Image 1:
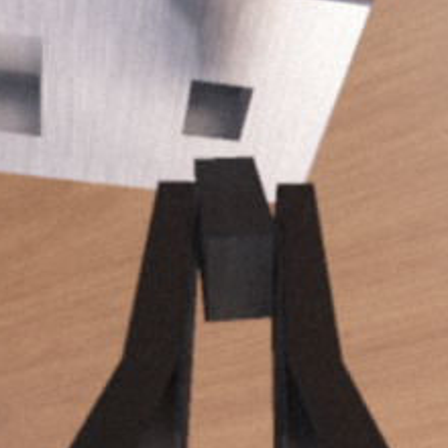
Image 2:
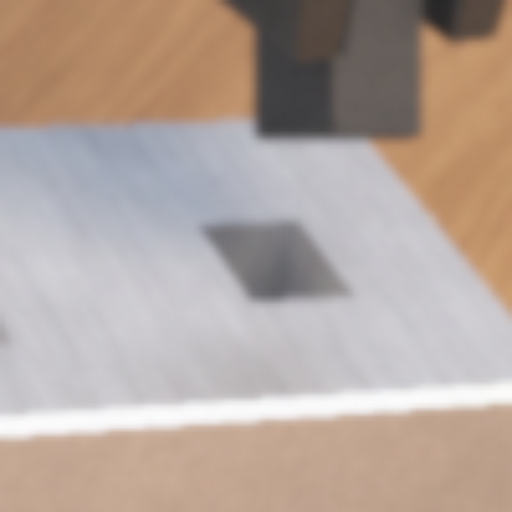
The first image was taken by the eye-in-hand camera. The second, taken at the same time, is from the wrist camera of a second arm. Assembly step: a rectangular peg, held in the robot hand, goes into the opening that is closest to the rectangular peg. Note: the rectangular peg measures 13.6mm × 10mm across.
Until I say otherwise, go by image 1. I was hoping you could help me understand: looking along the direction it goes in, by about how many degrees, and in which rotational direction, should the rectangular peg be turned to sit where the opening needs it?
9° clockwise
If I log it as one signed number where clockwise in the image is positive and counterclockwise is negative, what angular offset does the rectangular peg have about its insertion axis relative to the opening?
-9°
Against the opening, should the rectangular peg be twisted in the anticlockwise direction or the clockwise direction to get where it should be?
clockwise
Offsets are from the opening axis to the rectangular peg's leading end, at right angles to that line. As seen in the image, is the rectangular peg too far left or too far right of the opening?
Too far right
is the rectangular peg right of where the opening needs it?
yes
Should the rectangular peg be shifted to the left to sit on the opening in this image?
Yes
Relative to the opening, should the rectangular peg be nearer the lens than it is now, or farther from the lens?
Nearer
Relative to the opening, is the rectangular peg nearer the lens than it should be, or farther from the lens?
Farther
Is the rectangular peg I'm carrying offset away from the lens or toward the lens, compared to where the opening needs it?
It's offset away from the lens.
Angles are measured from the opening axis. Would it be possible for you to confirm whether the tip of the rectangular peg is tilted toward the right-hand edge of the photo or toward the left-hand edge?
It is tilted toward the left-hand edge.
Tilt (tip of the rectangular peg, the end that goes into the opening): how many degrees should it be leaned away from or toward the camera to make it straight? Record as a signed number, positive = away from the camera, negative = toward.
-29°
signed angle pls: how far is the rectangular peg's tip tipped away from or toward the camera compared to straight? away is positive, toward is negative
+29°
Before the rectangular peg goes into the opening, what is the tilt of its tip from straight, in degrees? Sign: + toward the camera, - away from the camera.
-29°
